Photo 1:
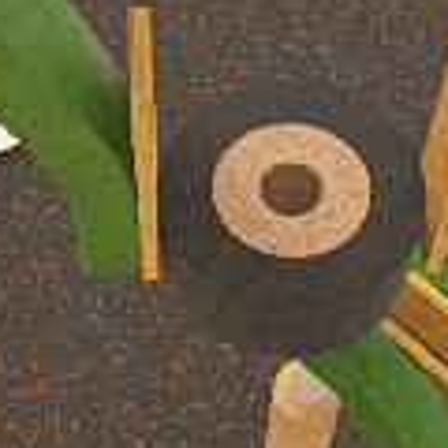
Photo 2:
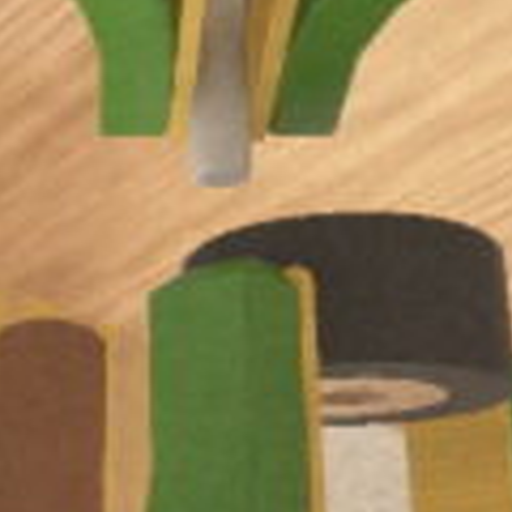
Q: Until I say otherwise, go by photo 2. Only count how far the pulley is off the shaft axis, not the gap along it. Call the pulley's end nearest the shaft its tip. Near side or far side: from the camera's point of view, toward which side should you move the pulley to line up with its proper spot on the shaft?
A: Near side
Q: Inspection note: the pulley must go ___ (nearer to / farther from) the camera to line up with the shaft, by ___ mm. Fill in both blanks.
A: Nearer to, 2.7 mm
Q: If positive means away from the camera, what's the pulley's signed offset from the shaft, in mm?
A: +2.7 mm
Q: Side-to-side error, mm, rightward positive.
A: 11.8 mm
